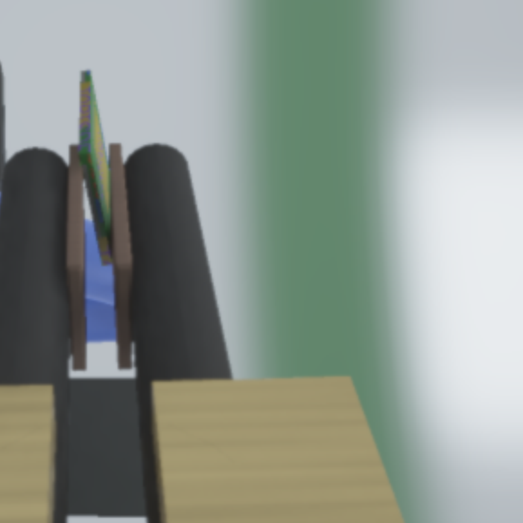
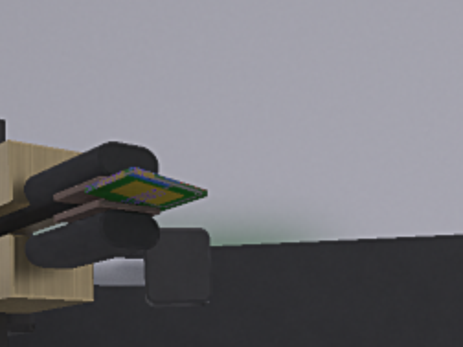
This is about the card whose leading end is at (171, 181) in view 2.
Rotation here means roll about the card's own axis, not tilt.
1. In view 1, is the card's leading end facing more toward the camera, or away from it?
Away
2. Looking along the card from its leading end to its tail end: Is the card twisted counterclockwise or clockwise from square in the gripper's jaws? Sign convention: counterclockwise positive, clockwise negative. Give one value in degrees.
-8
